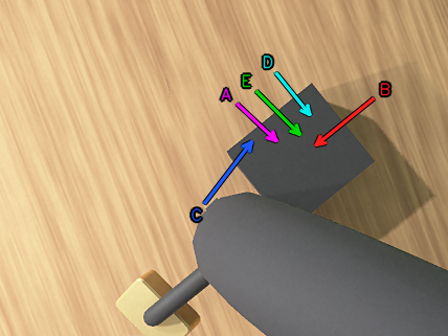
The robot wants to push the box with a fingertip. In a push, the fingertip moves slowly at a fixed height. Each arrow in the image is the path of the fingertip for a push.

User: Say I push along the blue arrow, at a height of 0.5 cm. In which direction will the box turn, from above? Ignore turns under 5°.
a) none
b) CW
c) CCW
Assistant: b
